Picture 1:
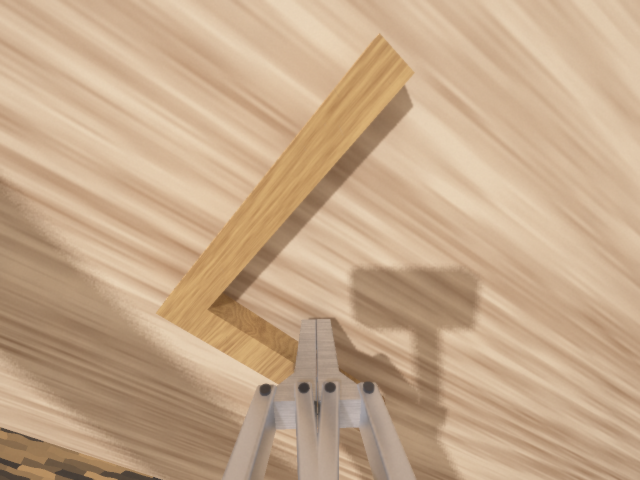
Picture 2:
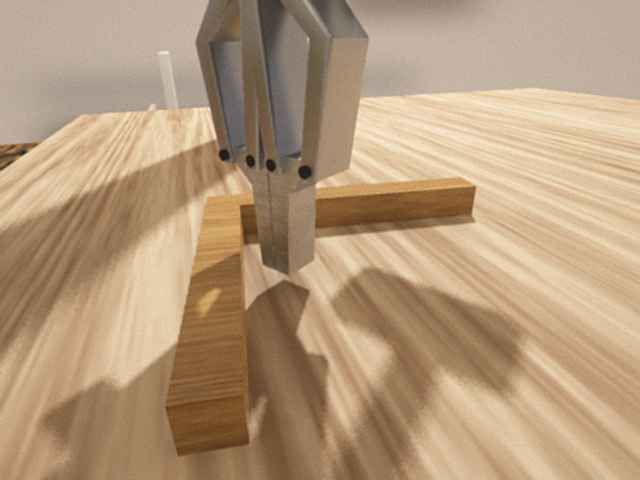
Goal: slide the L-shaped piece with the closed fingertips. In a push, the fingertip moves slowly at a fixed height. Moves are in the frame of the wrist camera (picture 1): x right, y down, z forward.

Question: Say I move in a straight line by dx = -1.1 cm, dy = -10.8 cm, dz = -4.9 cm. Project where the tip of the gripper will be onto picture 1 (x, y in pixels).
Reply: (284, 85)

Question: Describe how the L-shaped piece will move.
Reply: It slides, and turns counterclockwise by about 15° (seen from above).
